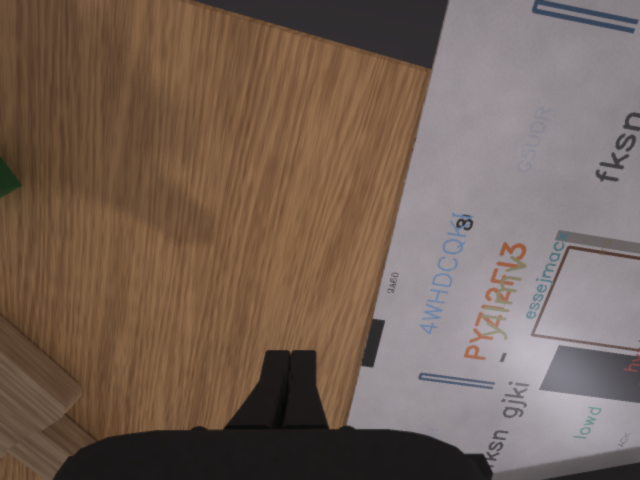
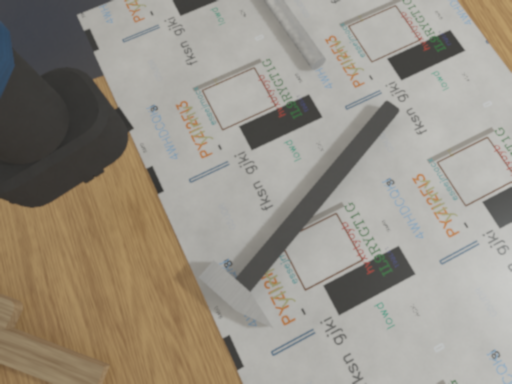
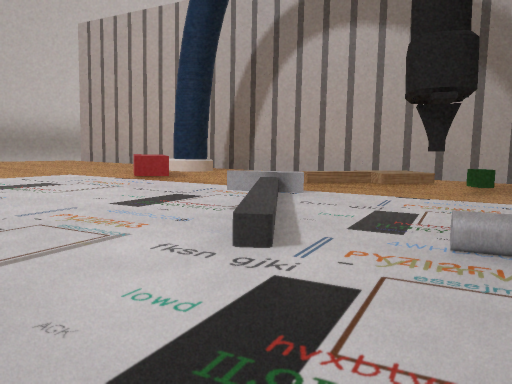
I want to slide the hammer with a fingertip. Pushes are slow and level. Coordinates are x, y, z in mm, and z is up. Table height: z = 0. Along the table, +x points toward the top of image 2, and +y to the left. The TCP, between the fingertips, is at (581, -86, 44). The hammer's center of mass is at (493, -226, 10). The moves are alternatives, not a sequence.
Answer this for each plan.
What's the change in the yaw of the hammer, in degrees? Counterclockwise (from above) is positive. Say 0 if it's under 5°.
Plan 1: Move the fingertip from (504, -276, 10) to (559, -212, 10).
55
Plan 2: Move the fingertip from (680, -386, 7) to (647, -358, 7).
0
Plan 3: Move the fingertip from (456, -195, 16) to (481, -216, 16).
0
